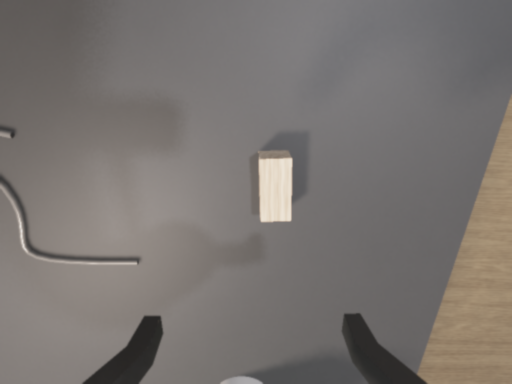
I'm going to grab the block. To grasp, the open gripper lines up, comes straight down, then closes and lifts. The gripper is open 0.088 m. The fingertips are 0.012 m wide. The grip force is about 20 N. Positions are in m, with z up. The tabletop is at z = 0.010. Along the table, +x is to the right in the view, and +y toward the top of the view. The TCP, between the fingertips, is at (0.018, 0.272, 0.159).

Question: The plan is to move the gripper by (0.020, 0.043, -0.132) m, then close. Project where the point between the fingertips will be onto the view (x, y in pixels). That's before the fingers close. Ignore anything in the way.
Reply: (275, 162)

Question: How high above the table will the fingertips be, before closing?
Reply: 0.016 m

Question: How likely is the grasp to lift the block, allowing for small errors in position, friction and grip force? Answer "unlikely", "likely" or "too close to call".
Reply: likely
